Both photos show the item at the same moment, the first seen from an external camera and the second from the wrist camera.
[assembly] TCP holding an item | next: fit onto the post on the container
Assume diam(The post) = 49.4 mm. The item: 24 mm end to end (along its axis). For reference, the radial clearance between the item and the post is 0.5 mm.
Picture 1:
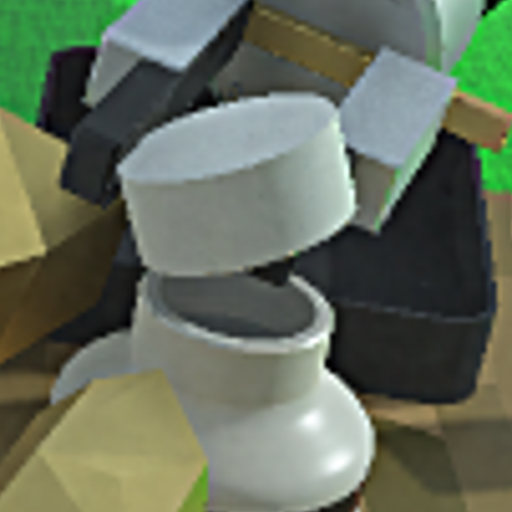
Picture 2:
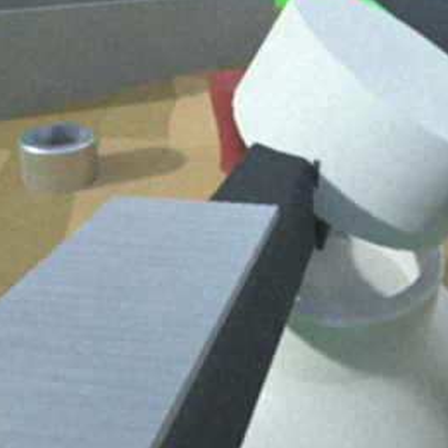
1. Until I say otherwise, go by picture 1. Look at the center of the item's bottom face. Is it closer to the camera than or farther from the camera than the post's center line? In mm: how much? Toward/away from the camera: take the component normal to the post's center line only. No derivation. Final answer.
Closer, 3.3 mm

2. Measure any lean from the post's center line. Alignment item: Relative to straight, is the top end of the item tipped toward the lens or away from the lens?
The top end is tipped 4.7° away from the lens.

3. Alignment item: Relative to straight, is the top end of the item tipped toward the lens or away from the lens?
The top end is tipped 4.7° away from the lens.
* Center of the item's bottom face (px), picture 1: x=248, y=230
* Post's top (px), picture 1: x=237, y=299
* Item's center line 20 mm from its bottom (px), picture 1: x=228, y=151
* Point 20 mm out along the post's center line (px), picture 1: x=251, y=226
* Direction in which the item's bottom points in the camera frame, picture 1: [0.26, 0.83, 0.50]
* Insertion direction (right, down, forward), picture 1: [-0.15, 0.77, 0.62]
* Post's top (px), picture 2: x=337, y=238
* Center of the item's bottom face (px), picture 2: x=352, y=152
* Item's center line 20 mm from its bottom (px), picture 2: x=405, y=80
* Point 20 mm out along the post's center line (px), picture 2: x=349, y=160
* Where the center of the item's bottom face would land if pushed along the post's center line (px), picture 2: x=340, y=229
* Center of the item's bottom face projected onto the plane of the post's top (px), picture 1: x=233, y=305
